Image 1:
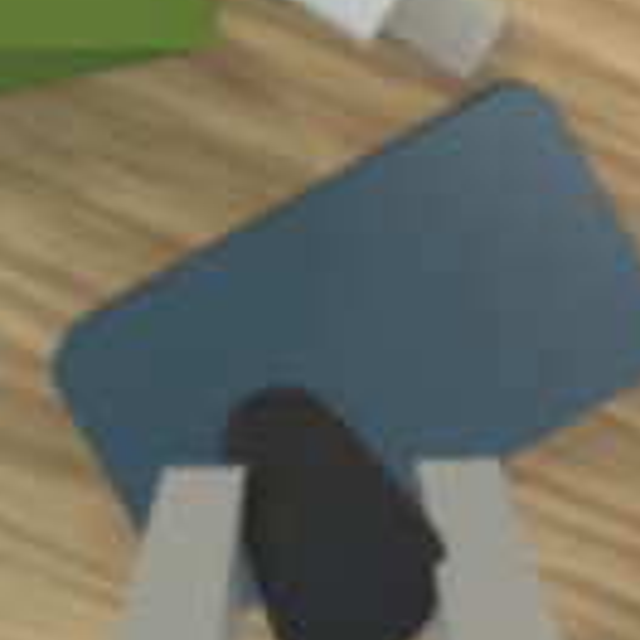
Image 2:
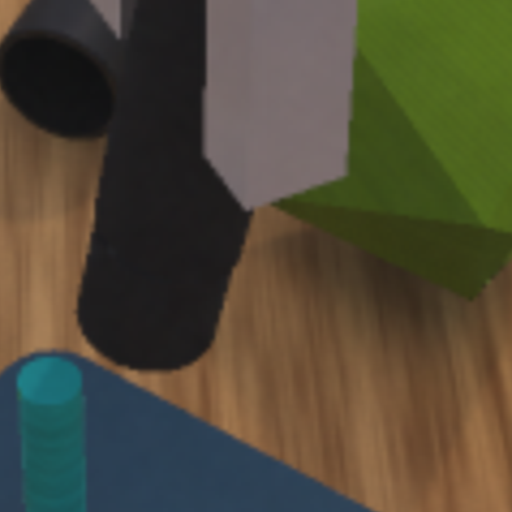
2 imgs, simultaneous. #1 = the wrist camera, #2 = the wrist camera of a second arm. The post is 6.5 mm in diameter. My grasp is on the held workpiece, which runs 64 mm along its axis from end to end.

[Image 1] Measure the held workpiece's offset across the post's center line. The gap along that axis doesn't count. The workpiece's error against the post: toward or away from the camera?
Toward
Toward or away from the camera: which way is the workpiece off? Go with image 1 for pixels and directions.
Toward the camera
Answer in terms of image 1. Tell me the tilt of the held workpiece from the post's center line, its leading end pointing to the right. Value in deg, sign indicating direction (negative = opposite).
-6.5
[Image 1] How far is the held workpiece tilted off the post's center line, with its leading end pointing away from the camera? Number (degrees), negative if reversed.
7.2
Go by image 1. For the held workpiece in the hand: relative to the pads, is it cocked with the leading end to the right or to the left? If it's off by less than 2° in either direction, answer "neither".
Left
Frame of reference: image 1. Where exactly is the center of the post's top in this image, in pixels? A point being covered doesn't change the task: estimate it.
(281, 525)
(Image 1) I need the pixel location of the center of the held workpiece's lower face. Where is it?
(280, 446)
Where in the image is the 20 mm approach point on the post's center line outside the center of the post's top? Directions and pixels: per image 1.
(277, 588)
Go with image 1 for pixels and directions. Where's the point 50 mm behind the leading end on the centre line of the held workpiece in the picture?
(335, 545)
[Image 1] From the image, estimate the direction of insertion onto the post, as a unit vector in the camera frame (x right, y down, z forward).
[-0.04, 0.01, 1.00]
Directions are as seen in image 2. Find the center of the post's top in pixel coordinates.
(49, 380)
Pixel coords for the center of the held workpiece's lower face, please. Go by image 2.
(146, 318)
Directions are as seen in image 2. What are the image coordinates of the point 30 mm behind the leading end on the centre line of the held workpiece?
(195, 112)
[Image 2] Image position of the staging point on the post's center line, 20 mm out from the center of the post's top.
(42, 239)
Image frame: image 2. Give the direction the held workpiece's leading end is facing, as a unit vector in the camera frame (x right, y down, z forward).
[-0.18, 0.61, 0.77]
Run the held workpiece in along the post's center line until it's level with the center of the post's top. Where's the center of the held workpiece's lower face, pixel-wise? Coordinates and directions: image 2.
(146, 346)
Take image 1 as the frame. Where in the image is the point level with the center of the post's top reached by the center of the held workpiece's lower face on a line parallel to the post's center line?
(280, 435)
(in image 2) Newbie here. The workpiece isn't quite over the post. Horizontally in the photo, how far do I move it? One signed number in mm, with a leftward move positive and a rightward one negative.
+9.8 mm
